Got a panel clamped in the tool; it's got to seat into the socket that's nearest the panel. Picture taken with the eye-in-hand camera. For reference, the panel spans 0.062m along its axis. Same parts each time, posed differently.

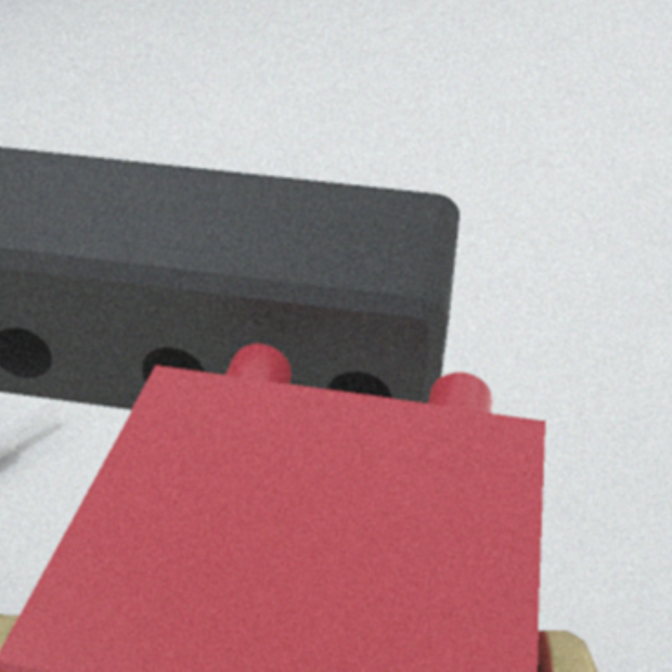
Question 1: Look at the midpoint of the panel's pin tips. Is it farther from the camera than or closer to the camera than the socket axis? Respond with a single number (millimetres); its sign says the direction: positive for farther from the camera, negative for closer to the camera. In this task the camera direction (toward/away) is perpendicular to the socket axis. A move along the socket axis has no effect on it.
-9.1

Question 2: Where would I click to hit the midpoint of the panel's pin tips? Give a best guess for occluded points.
[360, 382]

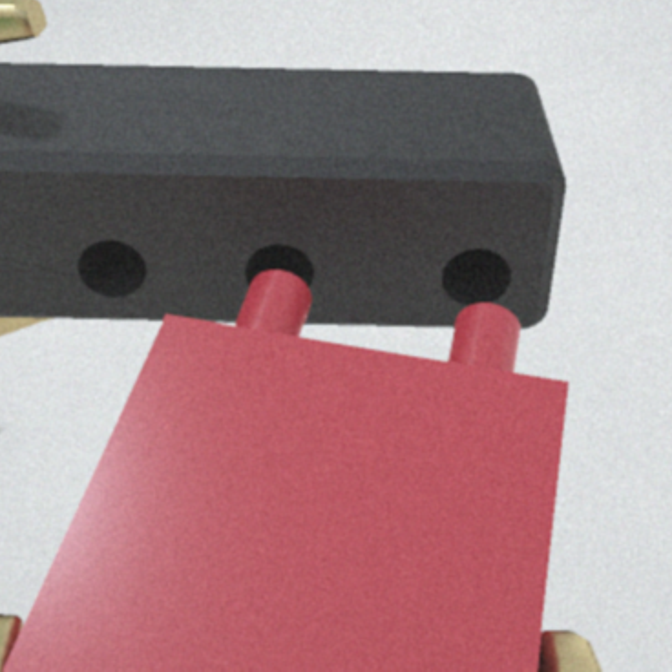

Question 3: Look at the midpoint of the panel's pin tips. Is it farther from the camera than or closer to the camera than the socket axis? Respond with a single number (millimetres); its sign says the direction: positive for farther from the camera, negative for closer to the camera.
-2.5

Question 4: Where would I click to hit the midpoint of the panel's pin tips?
[383, 307]
